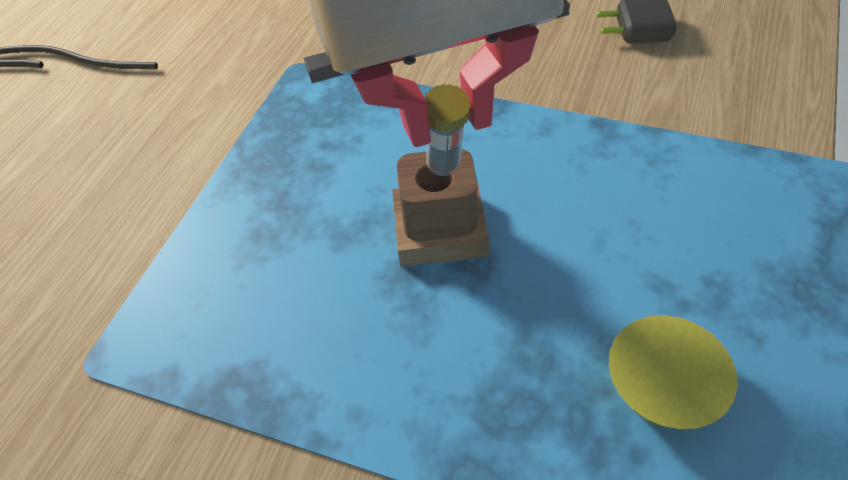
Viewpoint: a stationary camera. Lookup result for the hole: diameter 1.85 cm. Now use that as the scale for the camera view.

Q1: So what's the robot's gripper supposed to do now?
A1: Swing the held object's rear end 3.2° to the left and 9.6° further from the camera, pivoting on its leading end. Move the held object 4.9 mm to the left and 1.8 mm further from the camera. Then push it straight in.
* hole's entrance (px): (434, 177)
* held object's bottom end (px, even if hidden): (443, 162)
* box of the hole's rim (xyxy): [416, 164, 452, 191]
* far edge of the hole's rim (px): (433, 164)
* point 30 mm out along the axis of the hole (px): (431, 135)
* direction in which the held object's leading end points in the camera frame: [0.00, 0.46, 0.89]
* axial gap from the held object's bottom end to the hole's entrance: 12.4 mm
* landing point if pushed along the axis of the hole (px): (444, 179)
